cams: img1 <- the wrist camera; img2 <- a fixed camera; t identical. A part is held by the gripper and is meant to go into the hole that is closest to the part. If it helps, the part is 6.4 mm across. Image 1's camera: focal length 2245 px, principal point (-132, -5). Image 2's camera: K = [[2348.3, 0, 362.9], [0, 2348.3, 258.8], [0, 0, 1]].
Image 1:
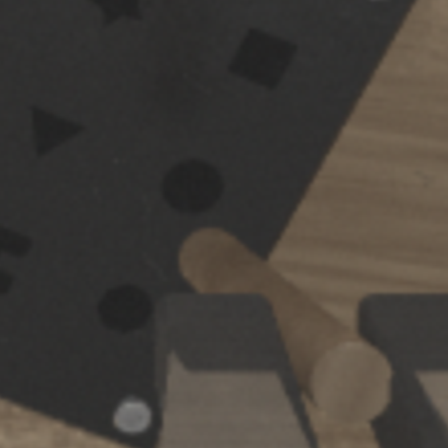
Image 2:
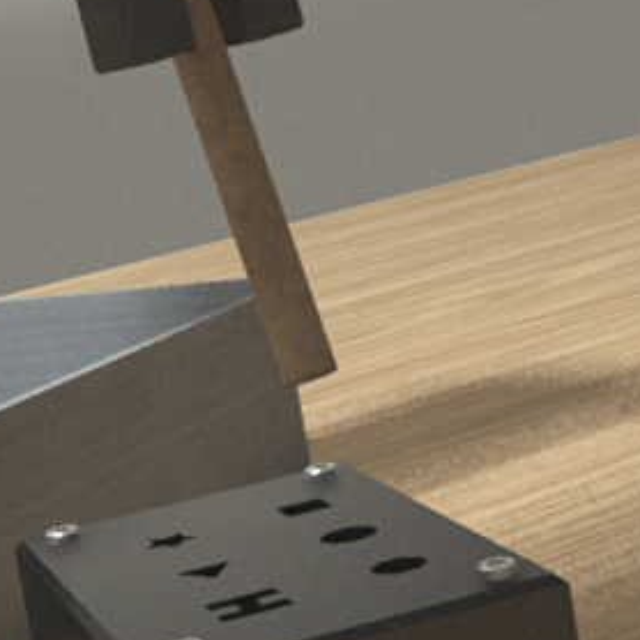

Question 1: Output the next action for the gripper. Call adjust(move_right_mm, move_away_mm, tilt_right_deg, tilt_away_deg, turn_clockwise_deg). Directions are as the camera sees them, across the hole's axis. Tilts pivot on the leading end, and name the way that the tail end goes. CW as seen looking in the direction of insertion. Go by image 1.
adjust(-0.3, 1.6, -9, 19, 0)

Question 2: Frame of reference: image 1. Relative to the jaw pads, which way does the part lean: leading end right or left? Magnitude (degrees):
4.6° left
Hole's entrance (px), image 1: (192, 187)
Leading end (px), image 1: (210, 258)
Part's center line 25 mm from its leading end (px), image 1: (264, 305)
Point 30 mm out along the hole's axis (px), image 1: (222, 331)
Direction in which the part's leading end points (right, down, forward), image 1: [-0.04, -0.05, 1.00]
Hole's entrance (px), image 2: (348, 534)
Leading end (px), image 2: (311, 377)
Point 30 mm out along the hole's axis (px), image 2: (304, 280)
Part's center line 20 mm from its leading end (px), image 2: (255, 215)
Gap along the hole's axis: 19 mm
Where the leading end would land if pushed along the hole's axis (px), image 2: (339, 533)
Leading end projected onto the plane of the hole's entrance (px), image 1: (192, 174)

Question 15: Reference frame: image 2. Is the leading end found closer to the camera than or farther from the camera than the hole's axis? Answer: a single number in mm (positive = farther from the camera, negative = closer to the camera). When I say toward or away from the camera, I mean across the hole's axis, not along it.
1

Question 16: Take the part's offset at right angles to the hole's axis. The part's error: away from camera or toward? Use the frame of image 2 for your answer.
Away from the camera.
